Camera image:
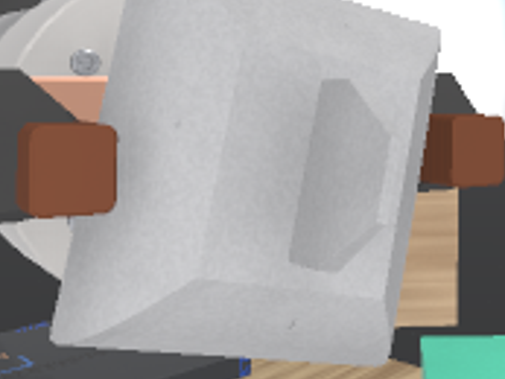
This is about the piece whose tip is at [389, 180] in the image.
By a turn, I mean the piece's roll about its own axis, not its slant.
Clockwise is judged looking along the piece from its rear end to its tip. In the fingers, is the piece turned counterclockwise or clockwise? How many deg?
12° counterclockwise

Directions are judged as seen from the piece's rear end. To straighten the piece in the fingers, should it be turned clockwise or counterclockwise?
Clockwise

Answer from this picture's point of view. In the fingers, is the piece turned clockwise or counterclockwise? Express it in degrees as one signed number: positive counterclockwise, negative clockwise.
-12
